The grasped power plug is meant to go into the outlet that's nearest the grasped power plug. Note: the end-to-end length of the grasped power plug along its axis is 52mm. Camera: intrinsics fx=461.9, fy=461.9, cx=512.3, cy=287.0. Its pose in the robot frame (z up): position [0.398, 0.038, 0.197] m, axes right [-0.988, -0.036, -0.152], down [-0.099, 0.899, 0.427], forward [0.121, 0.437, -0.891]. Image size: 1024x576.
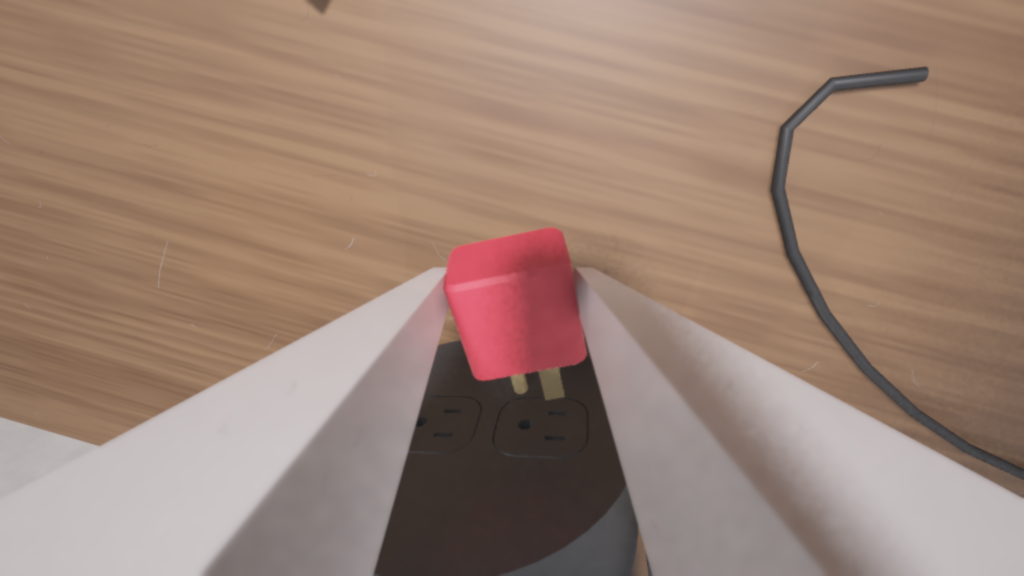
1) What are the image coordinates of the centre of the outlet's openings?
(541, 424)

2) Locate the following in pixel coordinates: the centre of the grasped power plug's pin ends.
(538, 386)

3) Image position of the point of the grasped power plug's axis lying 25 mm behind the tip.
(523, 329)

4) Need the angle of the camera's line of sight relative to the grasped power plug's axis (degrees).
46.2

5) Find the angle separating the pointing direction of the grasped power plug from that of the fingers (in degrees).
76.2

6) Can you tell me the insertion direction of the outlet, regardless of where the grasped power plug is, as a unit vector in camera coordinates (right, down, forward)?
[0.10, 0.90, 0.42]

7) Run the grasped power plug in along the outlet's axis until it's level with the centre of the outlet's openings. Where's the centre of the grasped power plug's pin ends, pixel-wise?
(542, 424)

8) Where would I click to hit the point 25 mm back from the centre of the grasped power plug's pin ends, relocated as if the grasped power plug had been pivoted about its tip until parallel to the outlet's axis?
(532, 323)

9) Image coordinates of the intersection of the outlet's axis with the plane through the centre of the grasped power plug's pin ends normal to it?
(537, 386)

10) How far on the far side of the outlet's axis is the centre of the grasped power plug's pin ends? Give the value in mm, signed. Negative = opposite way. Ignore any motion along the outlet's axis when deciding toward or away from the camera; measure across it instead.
0.0

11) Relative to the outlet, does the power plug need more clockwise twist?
Yes.

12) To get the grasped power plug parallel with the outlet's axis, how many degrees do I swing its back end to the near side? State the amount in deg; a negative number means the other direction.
-7.2

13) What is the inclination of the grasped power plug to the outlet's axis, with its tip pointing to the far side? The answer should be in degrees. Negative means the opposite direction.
7.2

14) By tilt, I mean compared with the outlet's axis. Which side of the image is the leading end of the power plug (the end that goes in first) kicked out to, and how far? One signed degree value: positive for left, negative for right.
-6.4°

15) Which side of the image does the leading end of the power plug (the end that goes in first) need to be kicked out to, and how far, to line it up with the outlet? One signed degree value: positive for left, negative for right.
6.4°

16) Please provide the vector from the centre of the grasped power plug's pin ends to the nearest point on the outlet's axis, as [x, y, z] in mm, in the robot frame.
[0.3, 0.0, 0.1]

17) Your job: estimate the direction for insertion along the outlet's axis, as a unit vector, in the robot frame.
[-0.14, 0.99, 0.00]

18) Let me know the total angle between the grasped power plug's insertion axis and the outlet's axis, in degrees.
9.6
